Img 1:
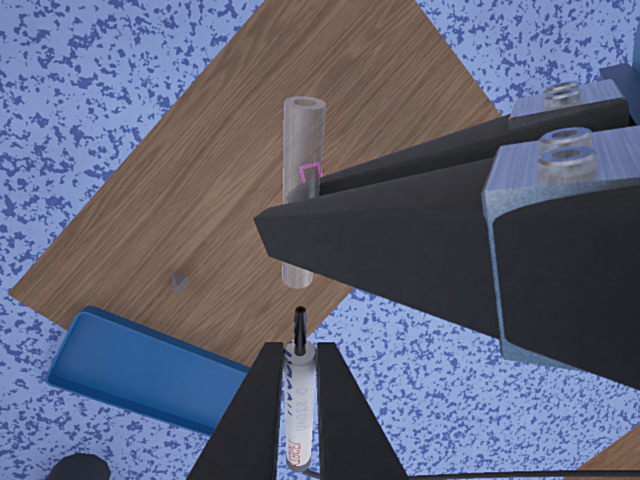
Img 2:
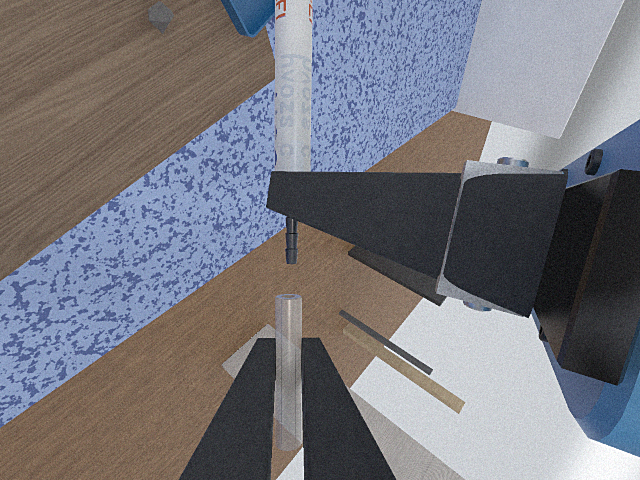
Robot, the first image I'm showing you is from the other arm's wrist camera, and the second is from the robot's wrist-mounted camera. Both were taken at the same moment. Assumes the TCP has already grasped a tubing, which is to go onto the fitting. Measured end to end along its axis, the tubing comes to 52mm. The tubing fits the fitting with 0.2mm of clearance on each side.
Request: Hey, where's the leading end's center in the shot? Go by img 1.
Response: [297, 278]
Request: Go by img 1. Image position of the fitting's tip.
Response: [300, 309]
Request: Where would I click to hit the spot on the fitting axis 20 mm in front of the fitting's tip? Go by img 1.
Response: [301, 261]
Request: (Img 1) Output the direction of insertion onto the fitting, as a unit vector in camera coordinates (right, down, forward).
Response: [-0.04, 0.81, 0.59]
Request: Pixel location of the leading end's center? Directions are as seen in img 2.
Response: [288, 296]
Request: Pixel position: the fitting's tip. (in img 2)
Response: [291, 263]
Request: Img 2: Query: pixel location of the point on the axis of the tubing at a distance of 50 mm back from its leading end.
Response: [288, 438]
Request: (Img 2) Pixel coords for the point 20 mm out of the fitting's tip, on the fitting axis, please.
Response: [291, 321]
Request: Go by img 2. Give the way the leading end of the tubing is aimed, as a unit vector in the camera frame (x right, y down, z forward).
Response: [0.00, -1.00, -0.04]
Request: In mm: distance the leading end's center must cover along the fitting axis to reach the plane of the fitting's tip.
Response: 11.7 mm
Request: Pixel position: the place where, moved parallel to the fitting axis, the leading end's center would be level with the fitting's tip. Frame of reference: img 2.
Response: [288, 262]
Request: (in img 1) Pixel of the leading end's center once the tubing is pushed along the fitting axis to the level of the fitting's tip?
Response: [297, 305]
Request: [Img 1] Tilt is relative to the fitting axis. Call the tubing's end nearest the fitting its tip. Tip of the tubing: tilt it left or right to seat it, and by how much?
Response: Right by 2°
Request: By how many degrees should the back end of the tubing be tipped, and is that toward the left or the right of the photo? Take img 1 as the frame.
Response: 2°, toward the left.
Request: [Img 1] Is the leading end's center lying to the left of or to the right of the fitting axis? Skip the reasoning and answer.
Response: Left
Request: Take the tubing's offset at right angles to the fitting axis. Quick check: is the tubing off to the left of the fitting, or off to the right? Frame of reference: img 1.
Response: It's off to the left.
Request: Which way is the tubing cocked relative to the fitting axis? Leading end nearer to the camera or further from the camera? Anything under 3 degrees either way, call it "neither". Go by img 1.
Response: neither
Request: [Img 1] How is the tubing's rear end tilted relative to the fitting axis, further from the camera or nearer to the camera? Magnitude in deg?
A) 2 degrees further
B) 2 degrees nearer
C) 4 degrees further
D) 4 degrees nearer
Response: B
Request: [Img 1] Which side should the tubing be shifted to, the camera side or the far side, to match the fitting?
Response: The camera side, 1.8 mm.
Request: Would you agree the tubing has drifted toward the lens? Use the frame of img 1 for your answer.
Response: No
